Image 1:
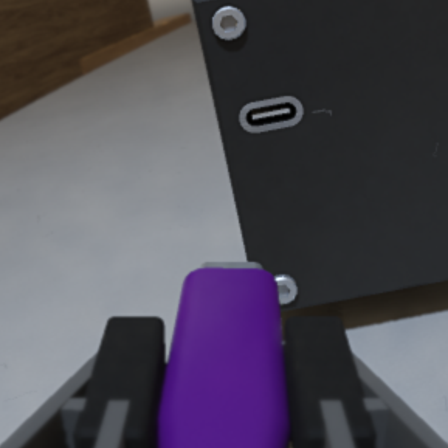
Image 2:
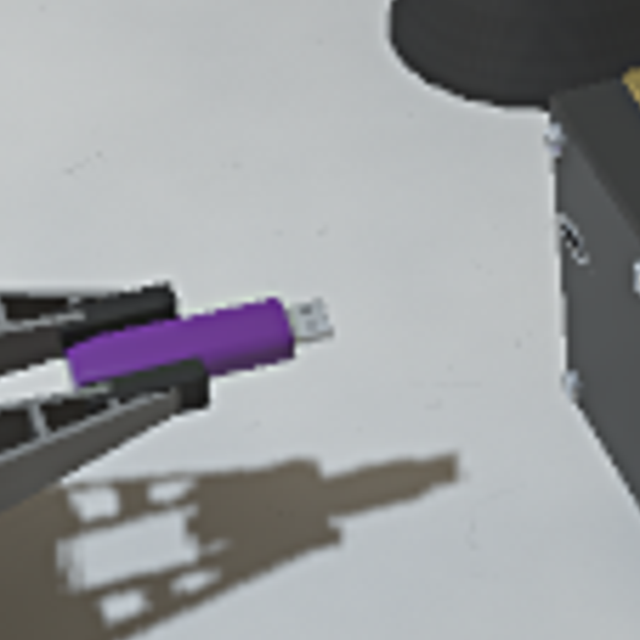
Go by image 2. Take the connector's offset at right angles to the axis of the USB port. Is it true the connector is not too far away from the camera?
No
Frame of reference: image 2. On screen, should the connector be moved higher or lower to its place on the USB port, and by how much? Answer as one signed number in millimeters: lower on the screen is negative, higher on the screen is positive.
+2.9 mm
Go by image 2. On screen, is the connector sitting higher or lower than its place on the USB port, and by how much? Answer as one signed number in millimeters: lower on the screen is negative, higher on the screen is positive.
-2.9 mm
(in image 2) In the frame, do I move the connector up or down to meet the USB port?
up
